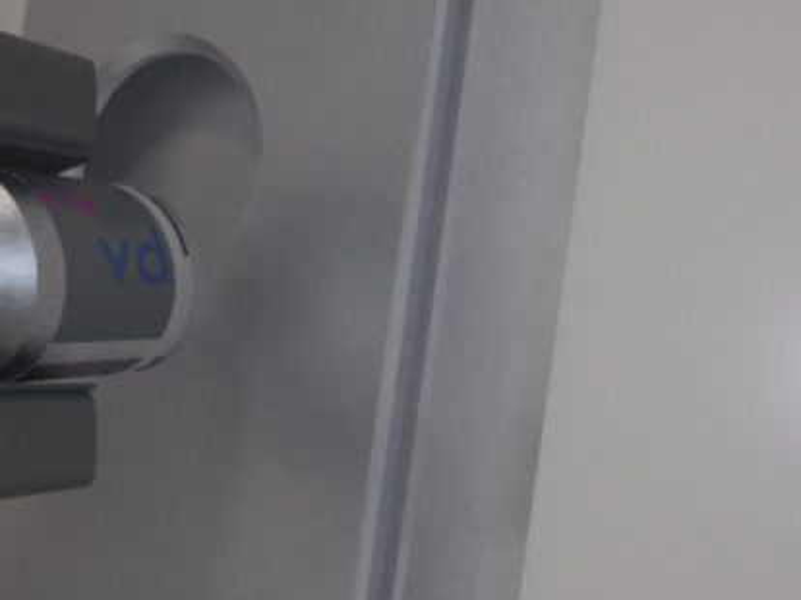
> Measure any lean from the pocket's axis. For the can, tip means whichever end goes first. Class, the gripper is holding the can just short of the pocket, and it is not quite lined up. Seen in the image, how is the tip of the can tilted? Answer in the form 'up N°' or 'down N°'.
up 6°
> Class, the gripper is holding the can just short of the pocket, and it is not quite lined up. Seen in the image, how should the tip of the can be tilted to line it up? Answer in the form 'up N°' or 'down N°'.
down 6°
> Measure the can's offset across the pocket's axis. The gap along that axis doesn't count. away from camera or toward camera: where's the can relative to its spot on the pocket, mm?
toward camera, 12.2 mm
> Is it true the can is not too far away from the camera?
Yes
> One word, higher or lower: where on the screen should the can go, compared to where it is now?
higher
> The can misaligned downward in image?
Yes
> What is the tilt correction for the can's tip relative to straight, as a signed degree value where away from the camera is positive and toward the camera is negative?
-5°
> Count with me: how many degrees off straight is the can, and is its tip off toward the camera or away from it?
5 degrees, away from the camera.
